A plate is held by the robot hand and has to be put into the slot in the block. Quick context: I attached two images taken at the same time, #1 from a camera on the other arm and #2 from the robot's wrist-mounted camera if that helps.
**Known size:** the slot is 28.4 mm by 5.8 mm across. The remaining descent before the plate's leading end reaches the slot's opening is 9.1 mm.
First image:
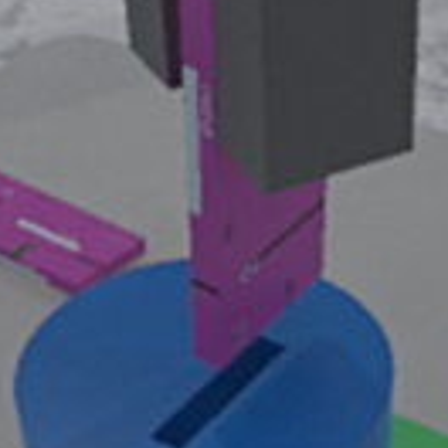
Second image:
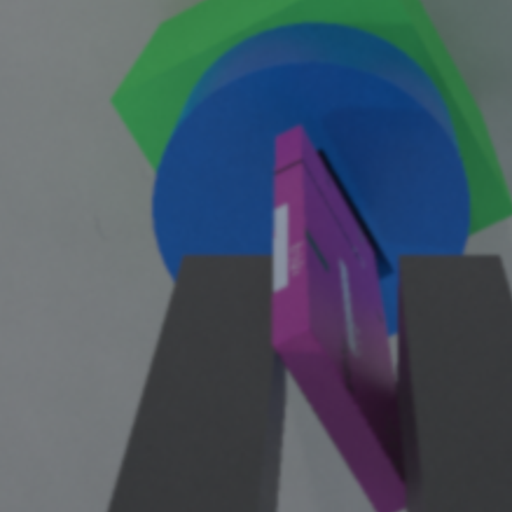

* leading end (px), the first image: (261, 314)
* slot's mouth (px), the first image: (221, 390)
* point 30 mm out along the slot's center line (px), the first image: (213, 230)
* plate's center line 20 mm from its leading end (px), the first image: (261, 211)
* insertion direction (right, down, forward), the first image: [-0.06, 0.80, 0.59]
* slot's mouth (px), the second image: (345, 218)
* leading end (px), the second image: (325, 195)
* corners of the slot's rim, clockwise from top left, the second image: (294, 162), (322, 148), (395, 272), (367, 285)
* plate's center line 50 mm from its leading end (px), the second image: (340, 367)
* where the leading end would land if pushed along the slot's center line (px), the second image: (326, 173)
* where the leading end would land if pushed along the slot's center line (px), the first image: (262, 359)

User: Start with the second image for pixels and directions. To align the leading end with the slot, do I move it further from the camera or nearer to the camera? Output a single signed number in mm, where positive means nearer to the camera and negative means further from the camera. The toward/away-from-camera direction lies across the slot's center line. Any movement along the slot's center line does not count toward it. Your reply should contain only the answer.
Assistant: -9

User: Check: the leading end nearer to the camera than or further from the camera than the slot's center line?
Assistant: nearer

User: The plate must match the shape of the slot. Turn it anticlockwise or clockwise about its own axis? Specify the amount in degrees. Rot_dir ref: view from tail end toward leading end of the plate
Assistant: anticlockwise, 1 degree

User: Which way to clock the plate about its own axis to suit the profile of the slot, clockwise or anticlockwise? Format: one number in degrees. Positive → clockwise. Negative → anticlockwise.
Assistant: -1

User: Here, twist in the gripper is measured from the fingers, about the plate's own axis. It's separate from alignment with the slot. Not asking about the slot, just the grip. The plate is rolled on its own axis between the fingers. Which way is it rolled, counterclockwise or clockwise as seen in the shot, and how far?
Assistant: Counterclockwise, 28°

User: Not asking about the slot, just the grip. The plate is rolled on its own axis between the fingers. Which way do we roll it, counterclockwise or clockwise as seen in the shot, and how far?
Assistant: Clockwise, 28°

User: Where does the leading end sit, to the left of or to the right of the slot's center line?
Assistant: left

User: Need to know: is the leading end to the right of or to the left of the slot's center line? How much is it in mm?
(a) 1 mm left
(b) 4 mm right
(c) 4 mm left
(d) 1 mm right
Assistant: c

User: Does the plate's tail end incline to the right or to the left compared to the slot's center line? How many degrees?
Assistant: right, 4 degrees

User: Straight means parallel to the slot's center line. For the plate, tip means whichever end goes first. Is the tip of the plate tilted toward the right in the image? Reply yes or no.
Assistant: no

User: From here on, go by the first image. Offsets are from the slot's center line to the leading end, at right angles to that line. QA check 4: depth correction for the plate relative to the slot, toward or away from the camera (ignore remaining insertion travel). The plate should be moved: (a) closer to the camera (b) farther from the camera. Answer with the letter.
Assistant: a

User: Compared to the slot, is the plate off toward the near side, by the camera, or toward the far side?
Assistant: Toward the far side, 7 mm.
